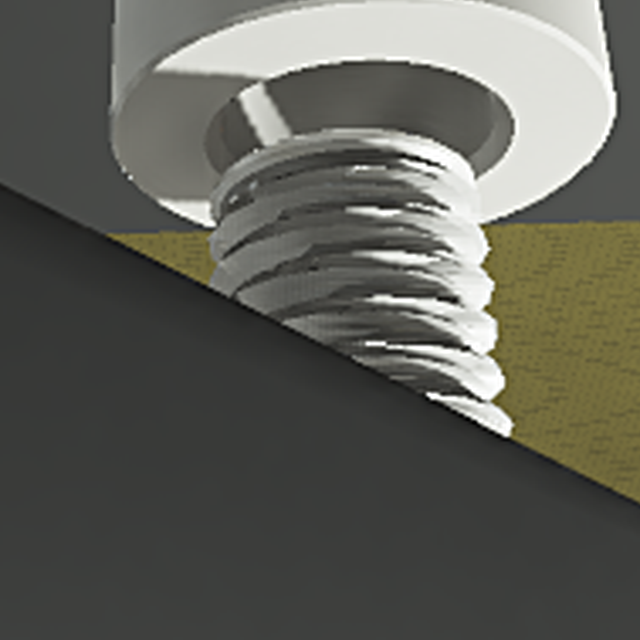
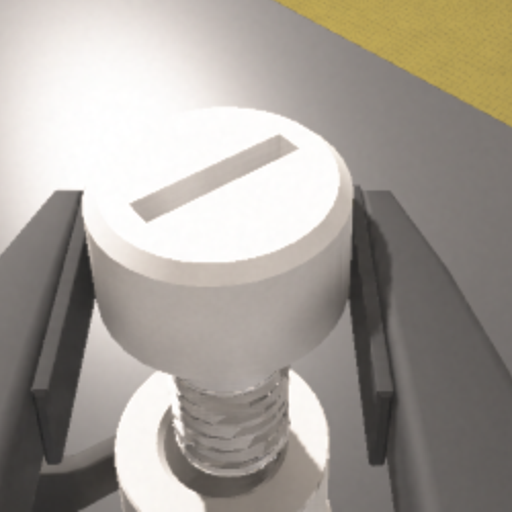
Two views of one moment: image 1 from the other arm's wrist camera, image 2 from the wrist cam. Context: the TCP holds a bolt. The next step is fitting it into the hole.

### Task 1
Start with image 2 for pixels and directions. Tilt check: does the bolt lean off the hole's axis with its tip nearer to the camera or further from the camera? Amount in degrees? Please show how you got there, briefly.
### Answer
If it were straight, the bolt would be seen about 35° from end-on
It's seen about 37° from end-on
Its tail end leans 37 - 35 = 2° further from the camera, so its tip points nearer to the camera
Final answer: Nearer, 2°

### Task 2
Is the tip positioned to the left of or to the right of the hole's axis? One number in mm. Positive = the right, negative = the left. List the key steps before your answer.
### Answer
Tip at [232, 425], hole at [222, 435]
Gap along the axis ≈ 3.2 mm
Pushed straight in, it lands at [232, 437]
Its miss has a component of 9.8 px to the right
Scale that way ≈ 5.84 px/mm
Offset = 9.8 / 5.84 = 1.7 mm
Final answer: 1.7

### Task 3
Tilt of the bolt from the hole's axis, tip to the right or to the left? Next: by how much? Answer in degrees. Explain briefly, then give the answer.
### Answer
Tip at [232, 425]
50 mm back along its center line: [218, 192]
If it were straight, that would be at [223, 197]
The difference has a component of 4.7 px to the left
At about 7.07 px/mm, that's 4.7 / 7.07 = 0.7 mm
Its tail end leans asin(0.7 / 50) = 1° that way, so its tip points to the right
Final answer: Right, 1°
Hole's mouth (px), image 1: [357, 143]
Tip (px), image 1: [341, 189]
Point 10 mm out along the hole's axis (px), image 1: [365, 267]
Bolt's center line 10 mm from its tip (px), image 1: [352, 316]
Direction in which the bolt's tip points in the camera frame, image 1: [-0.02, -0.88, 0.47]
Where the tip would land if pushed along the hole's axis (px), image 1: [339, 151]

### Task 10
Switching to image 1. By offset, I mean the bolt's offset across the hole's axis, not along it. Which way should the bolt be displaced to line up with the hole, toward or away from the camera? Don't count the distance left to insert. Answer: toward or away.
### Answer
toward
